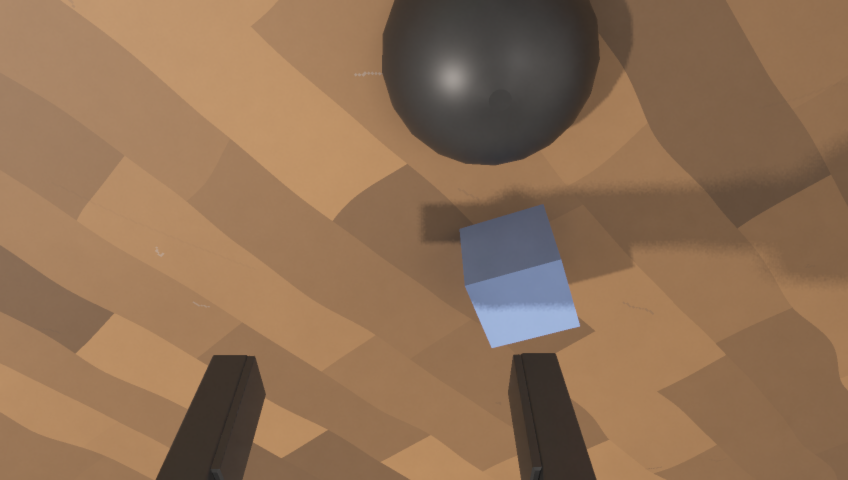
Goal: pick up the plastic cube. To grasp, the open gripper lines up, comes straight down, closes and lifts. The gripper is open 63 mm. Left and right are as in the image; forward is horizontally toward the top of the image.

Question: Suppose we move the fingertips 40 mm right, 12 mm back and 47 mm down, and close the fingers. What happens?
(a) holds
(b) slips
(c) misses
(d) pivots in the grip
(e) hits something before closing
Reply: a

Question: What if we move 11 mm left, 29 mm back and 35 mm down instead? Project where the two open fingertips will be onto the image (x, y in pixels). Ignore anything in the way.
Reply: (268, 347) and (456, 346)
